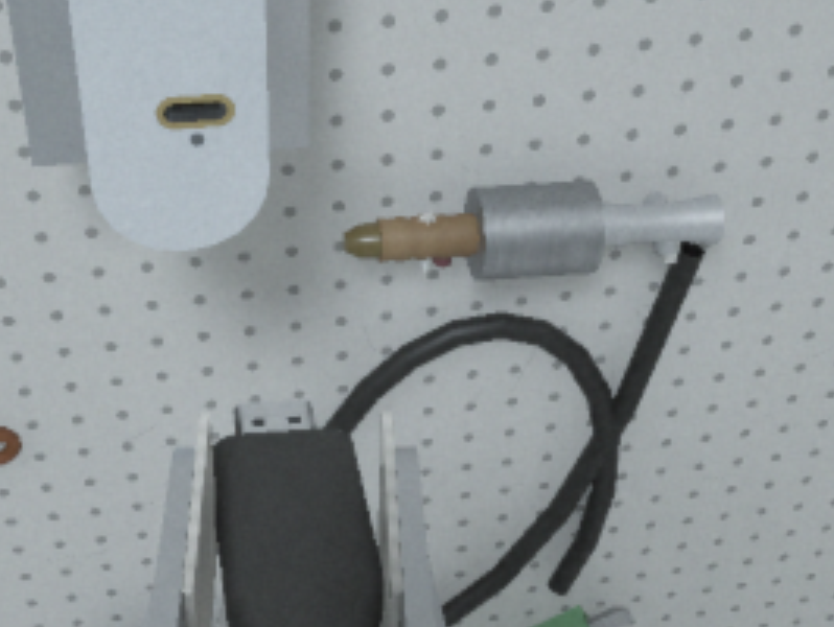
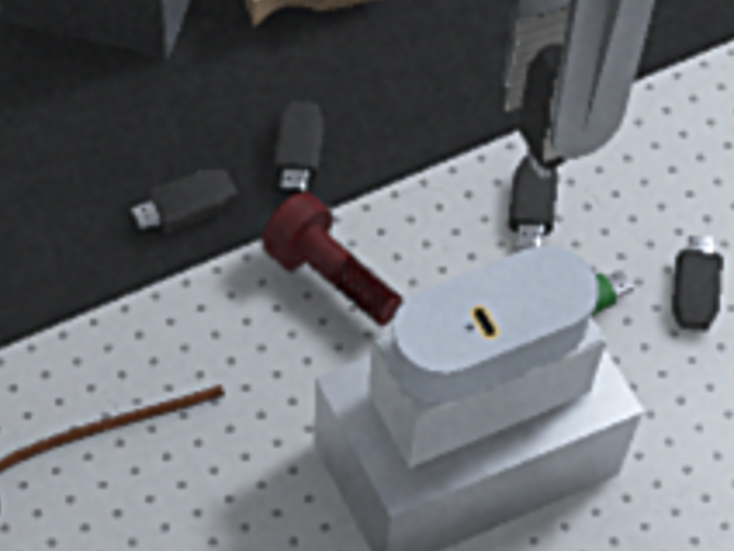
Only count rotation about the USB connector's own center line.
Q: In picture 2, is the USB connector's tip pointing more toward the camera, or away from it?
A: away
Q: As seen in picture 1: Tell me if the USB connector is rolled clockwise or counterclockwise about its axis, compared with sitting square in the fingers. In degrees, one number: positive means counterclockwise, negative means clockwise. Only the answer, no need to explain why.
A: -2
